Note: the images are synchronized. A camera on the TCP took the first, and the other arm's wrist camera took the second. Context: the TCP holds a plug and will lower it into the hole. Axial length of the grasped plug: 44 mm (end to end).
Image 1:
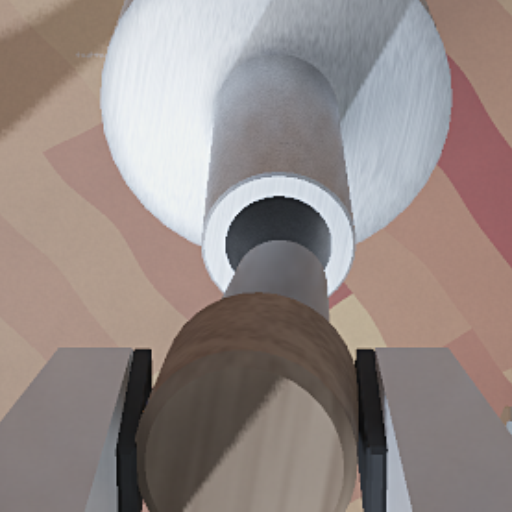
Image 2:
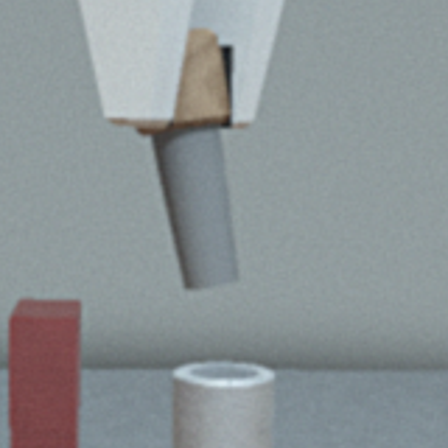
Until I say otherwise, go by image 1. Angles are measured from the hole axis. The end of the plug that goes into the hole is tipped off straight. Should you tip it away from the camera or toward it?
toward
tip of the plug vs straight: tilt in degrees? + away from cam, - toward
+11°
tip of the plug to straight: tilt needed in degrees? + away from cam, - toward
-11°
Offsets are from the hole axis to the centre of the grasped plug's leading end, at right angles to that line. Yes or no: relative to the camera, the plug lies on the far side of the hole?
No
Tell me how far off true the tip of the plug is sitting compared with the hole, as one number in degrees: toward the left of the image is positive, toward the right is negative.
-4°
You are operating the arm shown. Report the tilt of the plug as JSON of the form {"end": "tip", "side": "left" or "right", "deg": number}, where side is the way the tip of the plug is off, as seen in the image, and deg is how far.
{"end": "tip", "side": "right", "deg": 4}
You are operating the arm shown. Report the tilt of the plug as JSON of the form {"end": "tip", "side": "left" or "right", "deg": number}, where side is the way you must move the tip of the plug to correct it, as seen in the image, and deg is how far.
{"end": "tip", "side": "left", "deg": 4}
